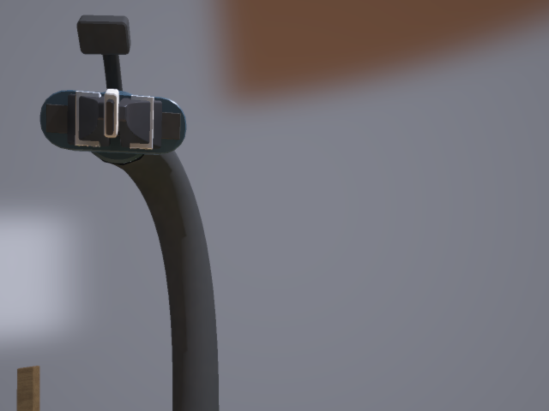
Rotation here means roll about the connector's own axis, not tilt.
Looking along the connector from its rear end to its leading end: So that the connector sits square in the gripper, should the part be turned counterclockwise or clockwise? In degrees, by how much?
0 deg
